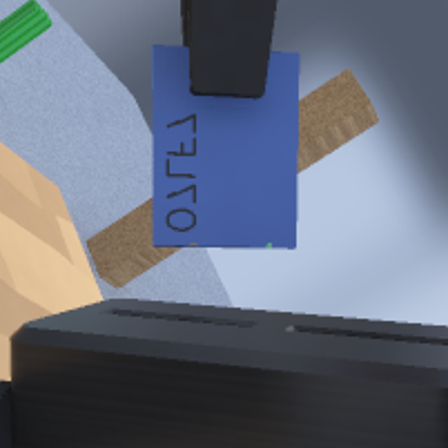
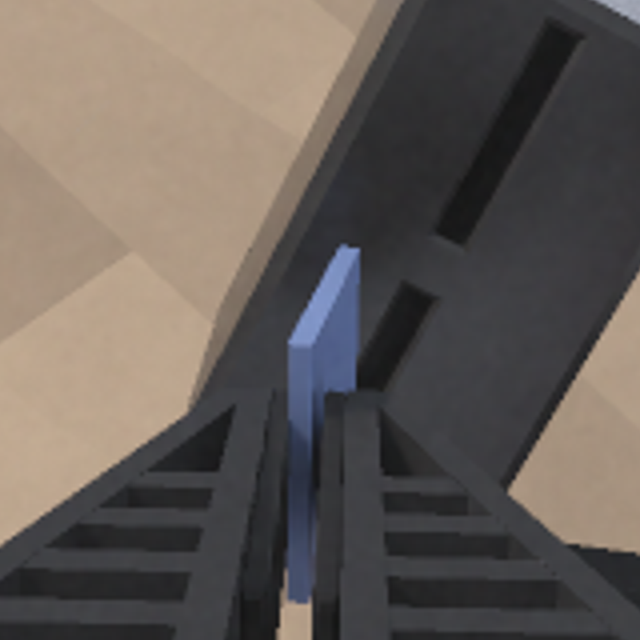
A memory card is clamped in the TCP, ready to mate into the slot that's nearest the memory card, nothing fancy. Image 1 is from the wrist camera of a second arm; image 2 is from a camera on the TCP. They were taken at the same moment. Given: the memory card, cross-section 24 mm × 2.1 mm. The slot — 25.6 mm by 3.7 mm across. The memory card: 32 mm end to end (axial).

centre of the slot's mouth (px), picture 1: (178, 317)
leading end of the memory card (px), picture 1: (225, 247)
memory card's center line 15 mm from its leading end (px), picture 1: (225, 156)
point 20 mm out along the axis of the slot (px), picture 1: (180, 194)
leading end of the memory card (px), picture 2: (347, 357)
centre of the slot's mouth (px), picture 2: (366, 390)
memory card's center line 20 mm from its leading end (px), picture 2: (319, 426)
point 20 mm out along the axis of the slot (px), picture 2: (368, 457)
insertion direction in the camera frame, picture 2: [0.00, -0.32, 0.95]
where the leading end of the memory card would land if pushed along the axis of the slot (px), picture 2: (347, 325)
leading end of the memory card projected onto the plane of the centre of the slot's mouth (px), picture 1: (223, 315)
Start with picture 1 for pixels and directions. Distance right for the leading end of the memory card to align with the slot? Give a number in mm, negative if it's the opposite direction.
-7.5
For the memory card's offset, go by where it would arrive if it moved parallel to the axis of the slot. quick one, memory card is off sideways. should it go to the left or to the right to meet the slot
to the left
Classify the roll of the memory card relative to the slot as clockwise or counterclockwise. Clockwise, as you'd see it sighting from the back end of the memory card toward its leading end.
counterclockwise
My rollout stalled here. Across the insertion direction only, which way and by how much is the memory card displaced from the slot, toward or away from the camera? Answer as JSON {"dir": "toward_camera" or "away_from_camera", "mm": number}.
{"dir": "away_from_camera", "mm": 3.1}
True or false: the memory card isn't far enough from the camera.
False
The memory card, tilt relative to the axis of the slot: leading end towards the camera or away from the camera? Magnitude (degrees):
7° towards
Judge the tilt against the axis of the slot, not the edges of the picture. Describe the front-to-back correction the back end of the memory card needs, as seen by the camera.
Leaning toward the camera
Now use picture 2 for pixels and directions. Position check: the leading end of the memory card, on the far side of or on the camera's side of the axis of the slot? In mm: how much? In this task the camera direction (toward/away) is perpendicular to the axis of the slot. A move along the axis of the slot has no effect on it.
7.8 mm to the camera's side
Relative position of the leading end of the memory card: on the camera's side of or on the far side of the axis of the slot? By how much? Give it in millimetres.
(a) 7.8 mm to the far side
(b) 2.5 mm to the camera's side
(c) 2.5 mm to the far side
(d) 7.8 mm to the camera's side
d
